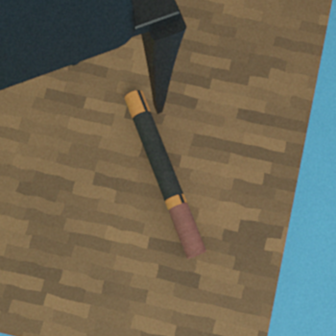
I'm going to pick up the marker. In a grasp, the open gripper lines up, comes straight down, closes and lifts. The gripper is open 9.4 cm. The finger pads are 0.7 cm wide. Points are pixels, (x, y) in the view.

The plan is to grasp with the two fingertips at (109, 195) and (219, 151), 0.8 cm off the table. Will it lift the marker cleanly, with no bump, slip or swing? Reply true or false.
true
